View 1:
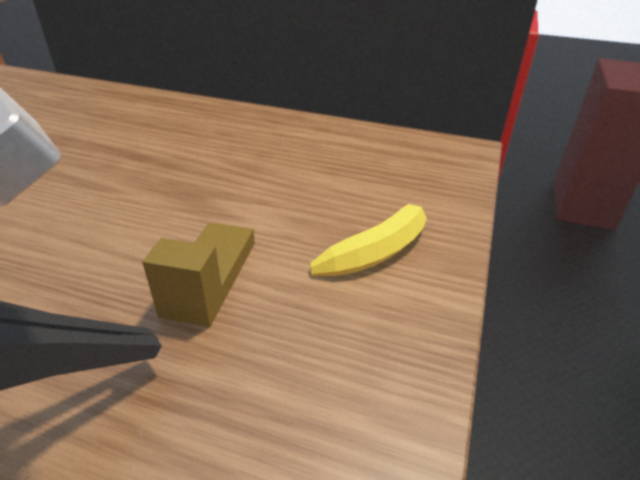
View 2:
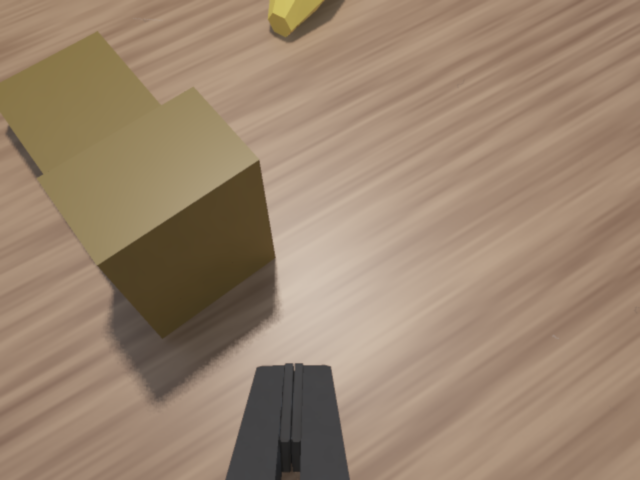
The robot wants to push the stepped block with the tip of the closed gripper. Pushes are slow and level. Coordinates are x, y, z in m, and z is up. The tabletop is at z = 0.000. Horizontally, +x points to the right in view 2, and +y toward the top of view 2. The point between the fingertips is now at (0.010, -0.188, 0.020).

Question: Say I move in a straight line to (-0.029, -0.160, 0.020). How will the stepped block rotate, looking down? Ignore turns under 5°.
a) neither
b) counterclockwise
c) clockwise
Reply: c

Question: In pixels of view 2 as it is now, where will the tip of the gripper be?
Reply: (145, 268)
